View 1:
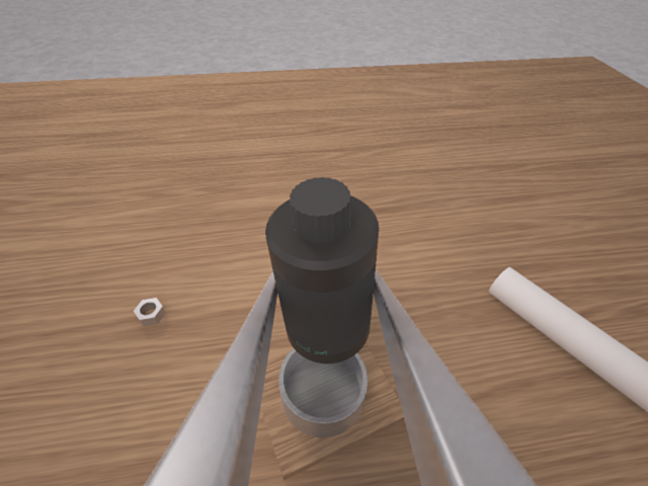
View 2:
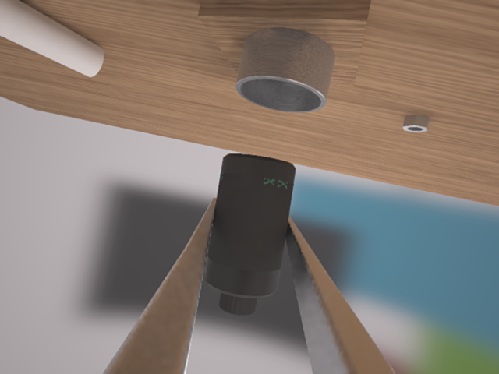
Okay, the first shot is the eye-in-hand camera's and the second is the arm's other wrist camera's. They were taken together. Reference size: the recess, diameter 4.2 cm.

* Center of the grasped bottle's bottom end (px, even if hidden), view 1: (328, 326)
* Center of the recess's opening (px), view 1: (323, 376)
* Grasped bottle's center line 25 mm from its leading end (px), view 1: (326, 296)
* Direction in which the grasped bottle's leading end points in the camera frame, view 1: [0.04, 0.69, 0.72]
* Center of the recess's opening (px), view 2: (279, 97)
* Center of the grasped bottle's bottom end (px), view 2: (259, 159)
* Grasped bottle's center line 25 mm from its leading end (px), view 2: (252, 205)
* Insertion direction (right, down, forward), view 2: [0.21, -0.98, 0.02]
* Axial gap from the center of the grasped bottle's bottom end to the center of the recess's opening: 32.5 mm
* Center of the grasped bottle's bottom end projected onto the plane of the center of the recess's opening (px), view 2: (272, 102)
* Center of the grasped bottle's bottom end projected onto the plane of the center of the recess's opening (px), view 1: (326, 358)
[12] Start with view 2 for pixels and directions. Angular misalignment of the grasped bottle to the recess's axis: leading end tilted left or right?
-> Left
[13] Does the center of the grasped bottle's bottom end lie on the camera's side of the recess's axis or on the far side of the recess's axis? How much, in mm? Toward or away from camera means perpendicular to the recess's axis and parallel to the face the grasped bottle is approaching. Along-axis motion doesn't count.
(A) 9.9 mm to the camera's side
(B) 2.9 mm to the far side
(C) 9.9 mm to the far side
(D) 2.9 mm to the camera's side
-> C
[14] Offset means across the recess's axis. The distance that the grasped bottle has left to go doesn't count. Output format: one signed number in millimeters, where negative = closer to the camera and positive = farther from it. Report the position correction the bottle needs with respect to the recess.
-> -9.9
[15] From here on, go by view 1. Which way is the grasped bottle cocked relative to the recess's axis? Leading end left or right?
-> Right
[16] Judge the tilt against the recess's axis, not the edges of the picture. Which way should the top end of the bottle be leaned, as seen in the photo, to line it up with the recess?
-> Right
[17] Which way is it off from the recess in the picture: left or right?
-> Right
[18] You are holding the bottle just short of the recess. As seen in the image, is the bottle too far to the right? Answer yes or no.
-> Yes
